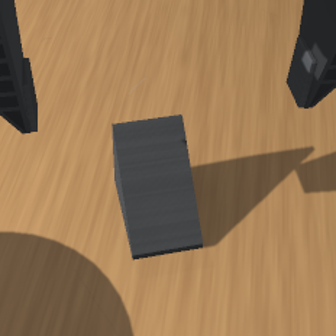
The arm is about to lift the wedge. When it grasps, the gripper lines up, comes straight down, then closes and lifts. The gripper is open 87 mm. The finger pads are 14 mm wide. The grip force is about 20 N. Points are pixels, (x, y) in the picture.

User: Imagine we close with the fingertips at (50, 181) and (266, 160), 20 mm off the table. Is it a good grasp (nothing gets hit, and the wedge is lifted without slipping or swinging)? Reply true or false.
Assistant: true
